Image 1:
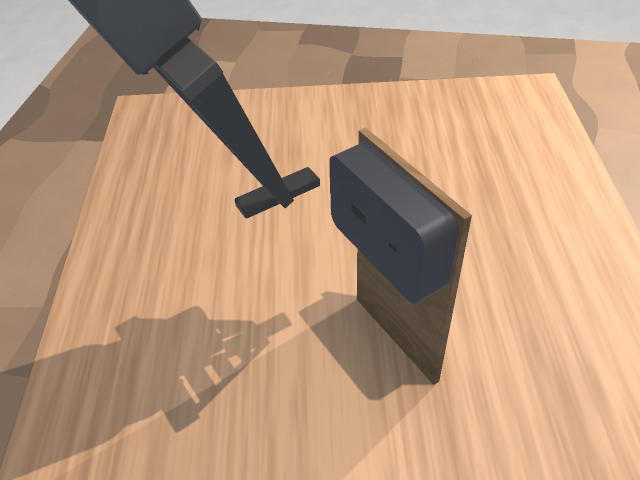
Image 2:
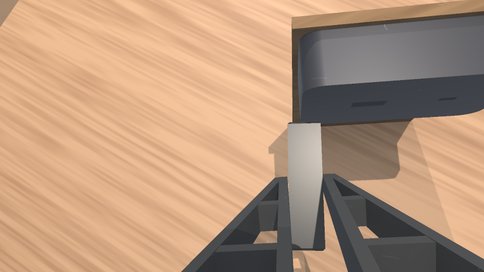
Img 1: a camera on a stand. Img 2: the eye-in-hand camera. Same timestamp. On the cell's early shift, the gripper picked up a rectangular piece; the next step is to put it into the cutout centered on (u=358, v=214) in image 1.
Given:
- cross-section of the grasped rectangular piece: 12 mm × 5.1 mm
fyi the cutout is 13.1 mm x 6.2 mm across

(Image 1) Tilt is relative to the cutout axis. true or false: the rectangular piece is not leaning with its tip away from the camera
true
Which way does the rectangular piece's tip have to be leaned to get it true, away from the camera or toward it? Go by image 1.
Away
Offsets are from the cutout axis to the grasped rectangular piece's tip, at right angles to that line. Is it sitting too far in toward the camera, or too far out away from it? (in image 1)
Too far out away from it
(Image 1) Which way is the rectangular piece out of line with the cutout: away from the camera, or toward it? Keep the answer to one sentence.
It is out of line away from the camera.
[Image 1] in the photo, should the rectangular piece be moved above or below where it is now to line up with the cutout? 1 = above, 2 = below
2
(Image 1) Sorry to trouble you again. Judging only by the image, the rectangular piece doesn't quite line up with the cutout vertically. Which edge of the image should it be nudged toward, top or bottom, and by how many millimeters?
Bottom, 29 mm
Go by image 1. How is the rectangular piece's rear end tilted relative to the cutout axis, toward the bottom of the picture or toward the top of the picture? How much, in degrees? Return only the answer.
up, 1.1°
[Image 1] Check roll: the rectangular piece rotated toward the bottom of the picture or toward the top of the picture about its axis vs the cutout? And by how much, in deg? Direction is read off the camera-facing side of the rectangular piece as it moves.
0.0°
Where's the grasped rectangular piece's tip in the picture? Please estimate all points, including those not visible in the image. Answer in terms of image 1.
[315, 175]
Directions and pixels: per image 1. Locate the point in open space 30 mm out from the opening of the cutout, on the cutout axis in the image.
[311, 237]
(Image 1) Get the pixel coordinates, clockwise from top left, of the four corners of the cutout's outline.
[351, 202], [365, 216], [365, 225], [351, 211]
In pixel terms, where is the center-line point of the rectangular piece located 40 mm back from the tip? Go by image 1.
[249, 204]
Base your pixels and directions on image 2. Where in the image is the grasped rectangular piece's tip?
[303, 122]
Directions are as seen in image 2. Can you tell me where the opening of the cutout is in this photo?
[368, 104]
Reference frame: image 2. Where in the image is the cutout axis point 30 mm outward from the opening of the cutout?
[376, 178]
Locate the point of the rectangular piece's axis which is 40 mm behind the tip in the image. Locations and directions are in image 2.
[306, 233]
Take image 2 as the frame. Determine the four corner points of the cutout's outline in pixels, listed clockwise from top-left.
[353, 102], [387, 100], [383, 105], [350, 107]
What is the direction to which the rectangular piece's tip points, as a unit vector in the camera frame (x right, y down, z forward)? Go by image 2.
[0.01, -0.98, 0.20]
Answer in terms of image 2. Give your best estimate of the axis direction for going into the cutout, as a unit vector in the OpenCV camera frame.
[-0.03, -0.97, 0.22]
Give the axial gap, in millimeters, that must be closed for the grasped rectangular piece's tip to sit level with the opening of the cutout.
9 mm
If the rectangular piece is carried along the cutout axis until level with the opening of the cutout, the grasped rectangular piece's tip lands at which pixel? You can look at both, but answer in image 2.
[302, 98]
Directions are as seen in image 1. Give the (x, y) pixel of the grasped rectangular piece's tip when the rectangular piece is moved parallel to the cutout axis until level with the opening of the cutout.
[329, 169]
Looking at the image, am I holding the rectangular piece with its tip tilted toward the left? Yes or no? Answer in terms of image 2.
No
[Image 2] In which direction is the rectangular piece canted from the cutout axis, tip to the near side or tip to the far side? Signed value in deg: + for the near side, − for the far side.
0.4
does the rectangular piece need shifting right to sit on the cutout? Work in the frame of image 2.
yes
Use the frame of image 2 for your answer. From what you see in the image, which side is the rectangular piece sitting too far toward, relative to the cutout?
The left
